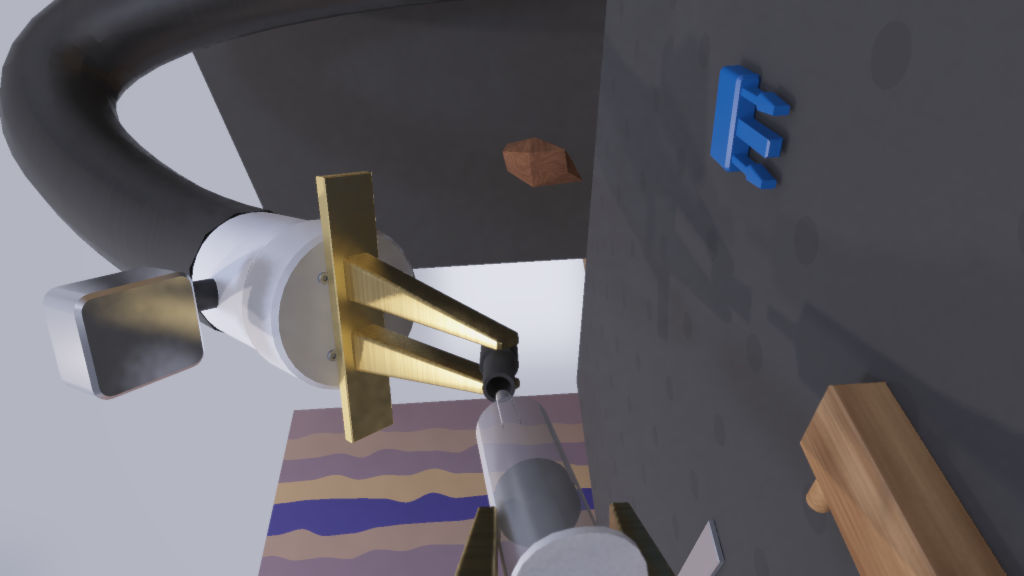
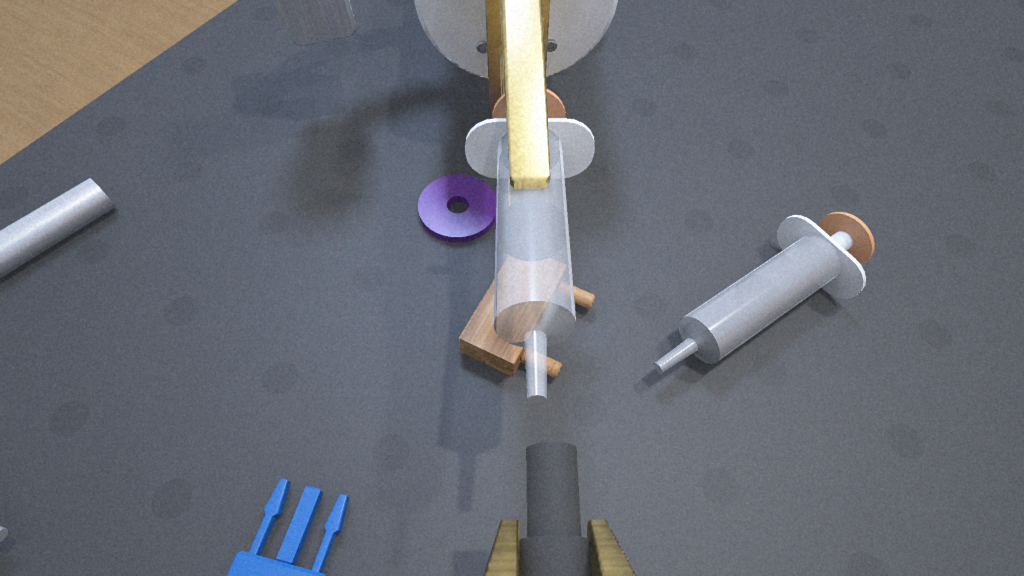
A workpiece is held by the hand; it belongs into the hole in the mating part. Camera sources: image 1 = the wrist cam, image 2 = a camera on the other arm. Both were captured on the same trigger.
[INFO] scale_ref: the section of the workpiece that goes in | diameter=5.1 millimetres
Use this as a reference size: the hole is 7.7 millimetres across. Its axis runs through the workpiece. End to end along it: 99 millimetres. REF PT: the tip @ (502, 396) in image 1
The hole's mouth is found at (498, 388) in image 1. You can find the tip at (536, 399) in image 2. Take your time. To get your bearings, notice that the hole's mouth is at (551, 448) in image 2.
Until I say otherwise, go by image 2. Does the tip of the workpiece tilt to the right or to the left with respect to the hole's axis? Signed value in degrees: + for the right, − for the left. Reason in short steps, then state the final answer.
Tip at (536, 399)
50 mm back along its center line: (532, 229)
If it were straight, that would be at (532, 211)
The difference has a component of 1.5 px to the left
At about 3.86 px/mm, that's 1.5 / 3.86 = 0.4 mm
Its tail end leans asin(0.4 / 50) = 0° that way
So: 0
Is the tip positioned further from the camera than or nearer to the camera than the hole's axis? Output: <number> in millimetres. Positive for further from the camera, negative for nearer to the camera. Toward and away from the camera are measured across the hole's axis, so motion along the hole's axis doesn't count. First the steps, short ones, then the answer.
Image 2: tip at (536, 399), hole at (551, 448)
Image 1: tip at (502, 396), hole at (498, 388)
Let g be the gap along the axis, d the offset away from image 2's camera, and s the offset to the right in image 2
s ≈ -2.7 mm
In image 2 it looks 10.1 mm out along the axis: 0.96 g - 0.26 d = 10.1
In image 1 it looks 1.2 mm across the axis (right is positive): 1.0 d - 0.02 s = 1.2
Solving: g = 10.8 mm, d = 1.1 mm
So: 1.1
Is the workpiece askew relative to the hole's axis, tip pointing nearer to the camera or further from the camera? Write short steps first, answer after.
Tip at (536, 399)
50 mm back along its center line: (532, 229)
If it were straight, that would be at (532, 211)
The difference has a component of 16.3 px further from the camera
At about 2.32 px/mm, that's 16.3 / 2.32 = 7.0 mm
Its tail end leans asin(7.0 / 50) = 8° that way, so its tip points nearer to the camera
So: nearer
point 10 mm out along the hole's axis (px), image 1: (498, 403)
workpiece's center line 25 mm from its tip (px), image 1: (517, 441)
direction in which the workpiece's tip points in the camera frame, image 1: [-0.16, -0.28, 0.95]
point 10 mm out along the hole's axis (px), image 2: (549, 401)
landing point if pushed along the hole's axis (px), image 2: (538, 450)
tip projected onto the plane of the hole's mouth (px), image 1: (502, 380)
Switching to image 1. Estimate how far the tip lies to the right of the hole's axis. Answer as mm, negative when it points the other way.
1.2
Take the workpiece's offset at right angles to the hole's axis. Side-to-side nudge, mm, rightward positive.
-1.2 mm
